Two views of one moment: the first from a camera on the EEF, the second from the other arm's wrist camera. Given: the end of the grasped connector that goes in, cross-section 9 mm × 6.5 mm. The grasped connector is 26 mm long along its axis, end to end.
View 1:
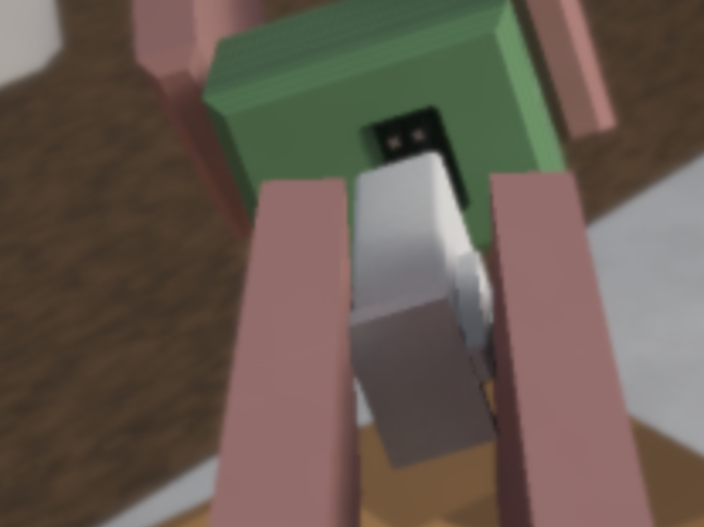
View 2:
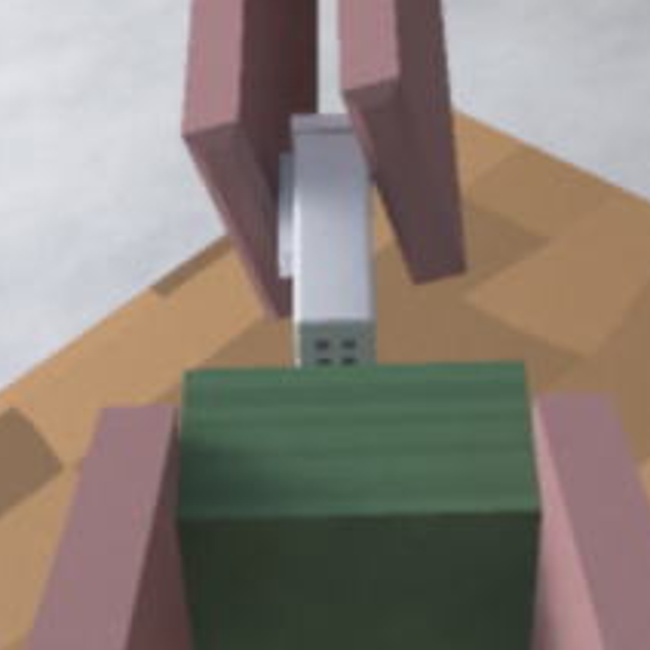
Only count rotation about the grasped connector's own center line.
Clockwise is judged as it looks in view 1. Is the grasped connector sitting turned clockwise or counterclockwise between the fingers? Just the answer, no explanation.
Counterclockwise
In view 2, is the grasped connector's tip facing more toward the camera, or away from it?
Toward
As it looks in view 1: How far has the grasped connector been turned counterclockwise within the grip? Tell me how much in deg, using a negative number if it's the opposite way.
16
